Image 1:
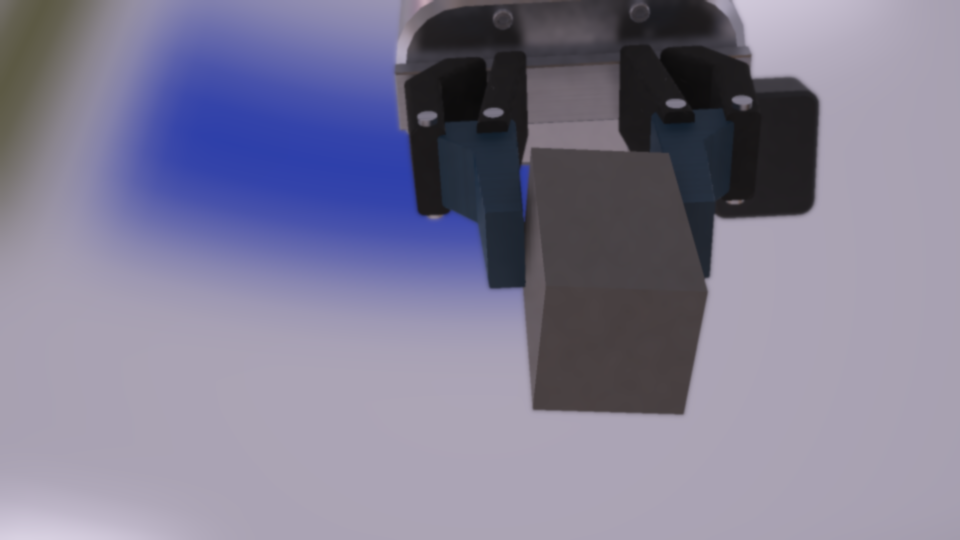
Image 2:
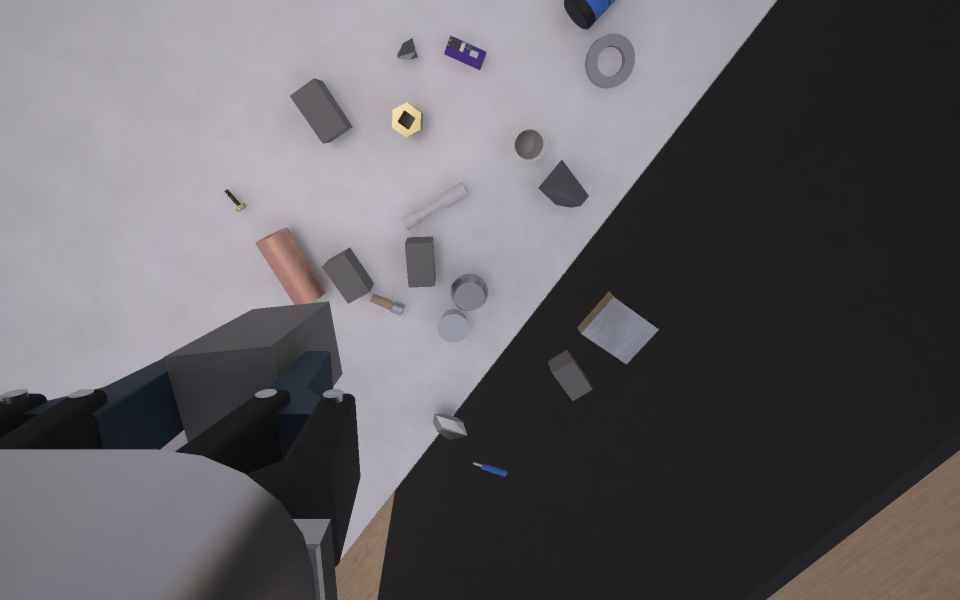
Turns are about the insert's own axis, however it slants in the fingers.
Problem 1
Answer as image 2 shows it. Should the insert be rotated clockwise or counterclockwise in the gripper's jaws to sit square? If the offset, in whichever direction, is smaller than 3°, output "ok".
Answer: clockwise
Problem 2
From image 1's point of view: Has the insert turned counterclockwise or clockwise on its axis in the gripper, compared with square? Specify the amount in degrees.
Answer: clockwise, 6°
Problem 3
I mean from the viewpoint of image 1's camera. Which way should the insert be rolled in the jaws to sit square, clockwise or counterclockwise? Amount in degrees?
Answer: counterclockwise, 6°
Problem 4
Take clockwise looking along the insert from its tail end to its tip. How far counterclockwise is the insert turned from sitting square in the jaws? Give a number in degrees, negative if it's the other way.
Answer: 6
